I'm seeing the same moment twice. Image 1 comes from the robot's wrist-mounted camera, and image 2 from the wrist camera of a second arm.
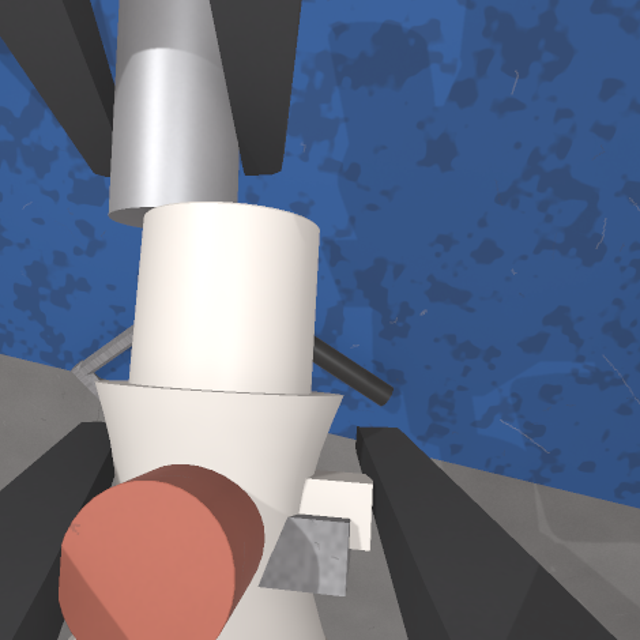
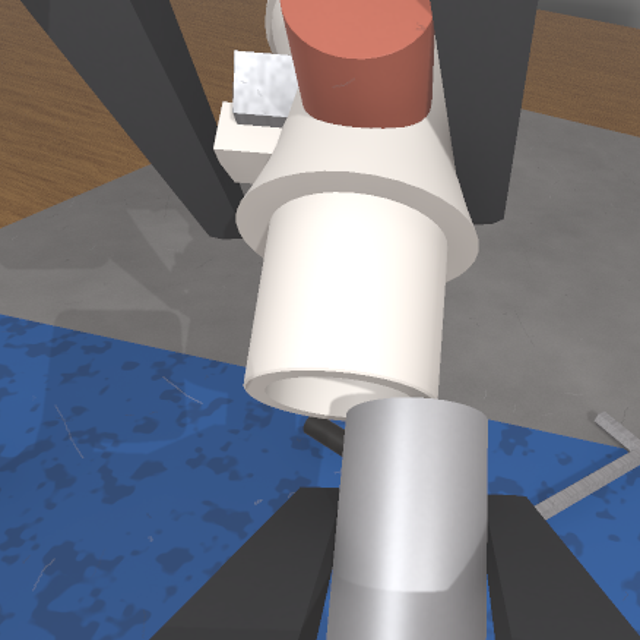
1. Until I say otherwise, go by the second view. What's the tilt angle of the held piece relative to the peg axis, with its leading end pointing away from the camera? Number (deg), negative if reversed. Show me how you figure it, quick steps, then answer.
Leading end at (341, 399)
50 mm back along its center line: (375, 105)
If it were straight, that would be at (367, 116)
The difference has a component of 11.8 px toward the camera
At about 4.28 px/mm, that's 11.8 / 4.28 = 2.8 mm
Its back end leans asin(2.8 / 50) = 3° that way, so its leading end points away from the camera
=> 3
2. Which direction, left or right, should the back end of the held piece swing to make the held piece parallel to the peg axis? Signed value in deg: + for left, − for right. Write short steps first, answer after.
Leading end at (341, 399)
50 mm back along its center line: (375, 105)
If it were straight, that would be at (367, 116)
The difference has a component of 7.1 px right
At about 6.08 px/mm, that's 7.1 / 6.08 = 1.2 mm
Its back end leans asin(1.2 / 50) = 1° that way, so its leading end points left
=> 1
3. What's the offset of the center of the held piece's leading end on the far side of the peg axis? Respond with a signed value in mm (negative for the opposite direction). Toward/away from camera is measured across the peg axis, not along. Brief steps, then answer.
The second view: leading end at (341, 399), peg at (417, 420)
The first view: leading end at (232, 225), peg at (173, 220)
Let g be the gap along the axis, d the offset away from the second view's camera, and s the offset to the right in the second view
s ≈ -10.9 mm
In the second view it looks 2.4 mm out along the axis: 0.96 g - 0.29 d - 0.02 s = 2.4
In the first view it looks 0.1 mm out along the axis: 0.98 g + 0.17 d + 0.07 s = 0.1
Solving: g = 1.4 mm, d = -2.9 mm
=> -2.9
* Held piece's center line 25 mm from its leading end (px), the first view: (221, 388)
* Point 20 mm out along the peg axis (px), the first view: (168, 343)
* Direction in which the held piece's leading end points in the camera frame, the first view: [0.06, -0.99, 0.13]
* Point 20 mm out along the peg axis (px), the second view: (423, 296)
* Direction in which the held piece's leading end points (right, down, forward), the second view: [-0.06, 0.95, -0.32]
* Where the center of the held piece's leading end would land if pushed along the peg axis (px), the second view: (340, 409)
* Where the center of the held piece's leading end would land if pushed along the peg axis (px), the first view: (233, 216)
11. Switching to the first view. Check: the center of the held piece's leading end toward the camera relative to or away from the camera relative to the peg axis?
Toward
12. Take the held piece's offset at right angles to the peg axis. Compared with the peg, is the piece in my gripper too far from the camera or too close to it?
It's too close to the camera.
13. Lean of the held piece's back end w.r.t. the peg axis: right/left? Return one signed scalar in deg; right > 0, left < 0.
-2
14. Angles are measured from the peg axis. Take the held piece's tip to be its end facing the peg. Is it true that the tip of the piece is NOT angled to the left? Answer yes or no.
yes
